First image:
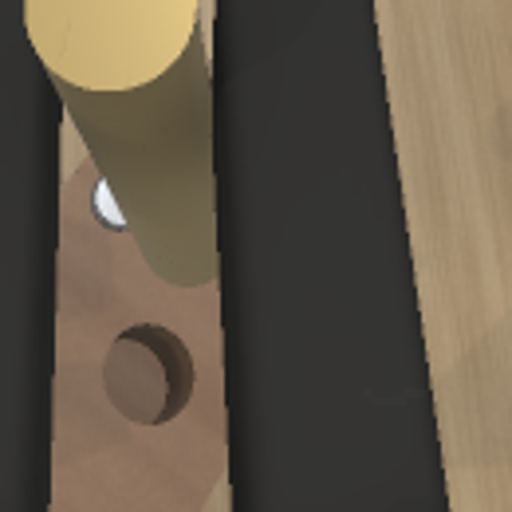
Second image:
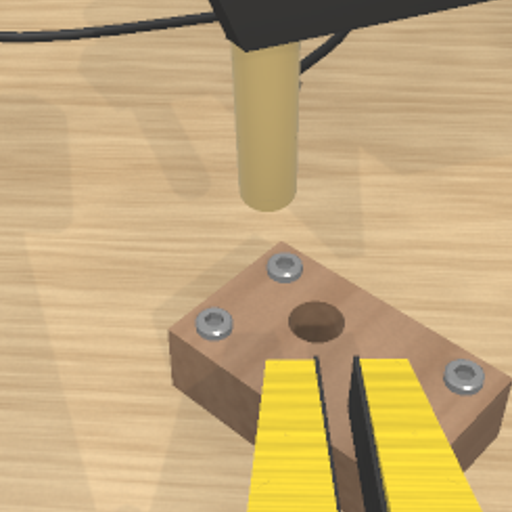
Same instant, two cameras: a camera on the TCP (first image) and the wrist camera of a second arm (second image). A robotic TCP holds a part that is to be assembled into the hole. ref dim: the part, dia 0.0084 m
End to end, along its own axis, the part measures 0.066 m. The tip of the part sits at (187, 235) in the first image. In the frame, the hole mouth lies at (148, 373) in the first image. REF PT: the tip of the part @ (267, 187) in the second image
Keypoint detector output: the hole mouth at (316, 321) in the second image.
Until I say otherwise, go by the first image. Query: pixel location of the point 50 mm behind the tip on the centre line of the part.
(138, 89)
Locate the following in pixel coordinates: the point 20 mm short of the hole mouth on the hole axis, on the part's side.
(192, 351)
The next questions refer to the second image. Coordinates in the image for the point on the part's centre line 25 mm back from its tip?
(265, 74)
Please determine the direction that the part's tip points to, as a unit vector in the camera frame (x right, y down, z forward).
[0.07, 0.51, 0.86]
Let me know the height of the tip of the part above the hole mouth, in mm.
30.2 mm
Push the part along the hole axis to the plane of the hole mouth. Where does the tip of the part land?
(266, 329)
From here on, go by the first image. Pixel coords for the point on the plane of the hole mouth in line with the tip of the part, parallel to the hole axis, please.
(123, 287)
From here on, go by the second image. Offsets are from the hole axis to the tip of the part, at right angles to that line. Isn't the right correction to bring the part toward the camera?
No
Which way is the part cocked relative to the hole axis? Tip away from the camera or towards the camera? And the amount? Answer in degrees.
away, 16°
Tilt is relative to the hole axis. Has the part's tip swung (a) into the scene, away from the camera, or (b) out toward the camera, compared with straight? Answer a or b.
a
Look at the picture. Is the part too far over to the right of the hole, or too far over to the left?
left
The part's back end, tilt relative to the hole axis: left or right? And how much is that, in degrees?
0°
